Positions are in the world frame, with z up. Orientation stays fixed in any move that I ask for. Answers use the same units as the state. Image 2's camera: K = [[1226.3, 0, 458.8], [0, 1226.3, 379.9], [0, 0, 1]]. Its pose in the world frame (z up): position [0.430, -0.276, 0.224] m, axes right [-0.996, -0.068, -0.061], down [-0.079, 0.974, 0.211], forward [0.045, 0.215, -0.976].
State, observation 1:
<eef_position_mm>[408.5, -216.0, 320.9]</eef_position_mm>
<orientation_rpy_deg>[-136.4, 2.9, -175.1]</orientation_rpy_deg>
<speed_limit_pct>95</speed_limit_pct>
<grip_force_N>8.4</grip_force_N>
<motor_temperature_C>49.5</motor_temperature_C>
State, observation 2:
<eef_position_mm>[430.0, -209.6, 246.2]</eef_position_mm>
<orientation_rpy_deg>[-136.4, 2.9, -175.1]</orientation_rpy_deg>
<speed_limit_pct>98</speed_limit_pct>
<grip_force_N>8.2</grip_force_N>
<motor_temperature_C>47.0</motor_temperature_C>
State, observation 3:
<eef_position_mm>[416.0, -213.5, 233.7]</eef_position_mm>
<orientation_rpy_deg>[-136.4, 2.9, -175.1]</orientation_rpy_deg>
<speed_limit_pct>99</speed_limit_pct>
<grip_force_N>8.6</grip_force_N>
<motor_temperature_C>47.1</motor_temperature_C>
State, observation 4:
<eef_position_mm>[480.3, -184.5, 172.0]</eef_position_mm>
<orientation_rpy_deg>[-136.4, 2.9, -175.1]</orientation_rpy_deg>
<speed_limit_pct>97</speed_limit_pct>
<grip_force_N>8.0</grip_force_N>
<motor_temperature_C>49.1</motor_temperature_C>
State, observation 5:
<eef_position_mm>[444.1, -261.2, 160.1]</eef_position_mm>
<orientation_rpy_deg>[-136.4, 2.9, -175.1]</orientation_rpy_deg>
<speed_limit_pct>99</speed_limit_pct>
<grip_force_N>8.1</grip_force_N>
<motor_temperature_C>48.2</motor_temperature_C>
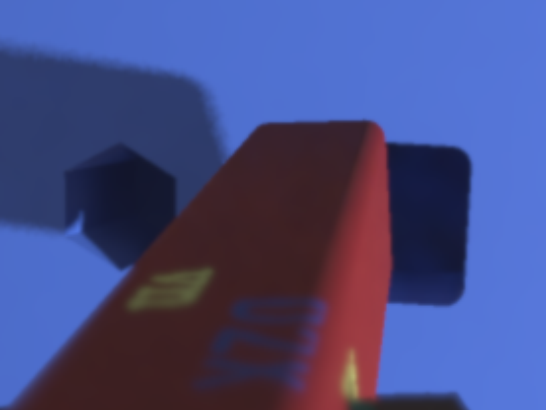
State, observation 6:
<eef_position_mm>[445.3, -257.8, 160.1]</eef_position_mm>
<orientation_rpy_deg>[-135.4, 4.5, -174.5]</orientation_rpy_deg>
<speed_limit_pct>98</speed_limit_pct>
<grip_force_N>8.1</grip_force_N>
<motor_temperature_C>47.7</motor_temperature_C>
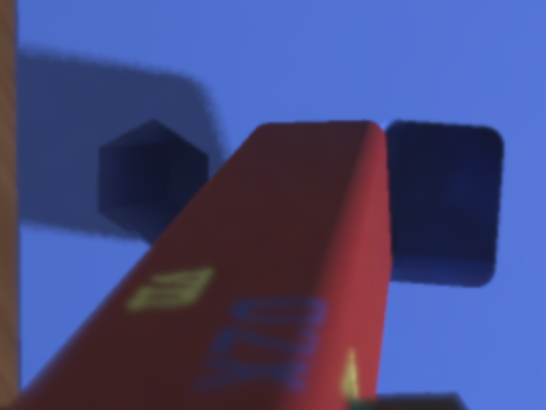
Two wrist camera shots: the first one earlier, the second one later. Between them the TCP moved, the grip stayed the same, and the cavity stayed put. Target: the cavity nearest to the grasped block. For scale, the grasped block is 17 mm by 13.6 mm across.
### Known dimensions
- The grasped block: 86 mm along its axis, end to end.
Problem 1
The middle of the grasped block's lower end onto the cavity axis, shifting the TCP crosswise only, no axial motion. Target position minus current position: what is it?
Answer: [-10.9, 0.0, 0.0]
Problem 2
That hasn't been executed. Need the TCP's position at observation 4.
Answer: [480.3, -184.5, 172.0]
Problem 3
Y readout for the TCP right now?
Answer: -257.8
